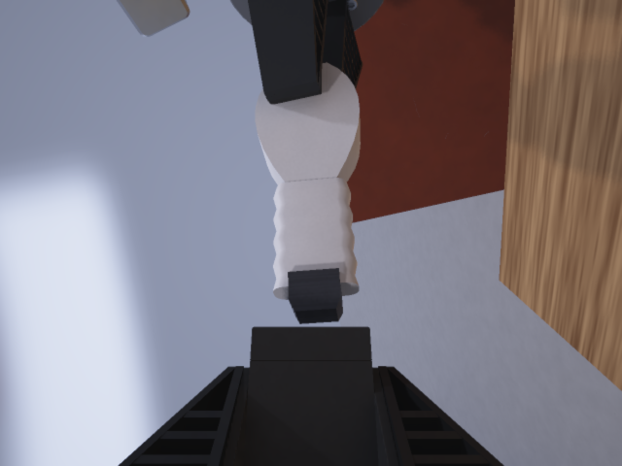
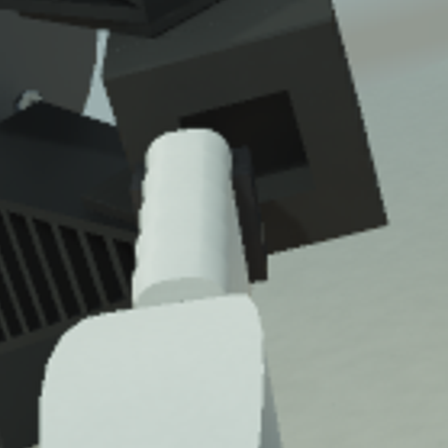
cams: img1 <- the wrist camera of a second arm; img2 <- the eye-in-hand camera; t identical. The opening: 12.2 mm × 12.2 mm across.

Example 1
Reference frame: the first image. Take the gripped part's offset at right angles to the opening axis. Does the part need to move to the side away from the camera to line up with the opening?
Yes

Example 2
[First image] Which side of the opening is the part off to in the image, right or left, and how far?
Right, 1.5 mm

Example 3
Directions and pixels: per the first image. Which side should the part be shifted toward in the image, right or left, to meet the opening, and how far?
Left, 1.5 mm

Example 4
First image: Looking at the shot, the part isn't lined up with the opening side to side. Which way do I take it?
Left

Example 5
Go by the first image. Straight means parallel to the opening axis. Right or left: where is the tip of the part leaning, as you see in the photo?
right

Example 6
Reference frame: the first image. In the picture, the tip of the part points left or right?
right

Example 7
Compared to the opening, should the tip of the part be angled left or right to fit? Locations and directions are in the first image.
Left.
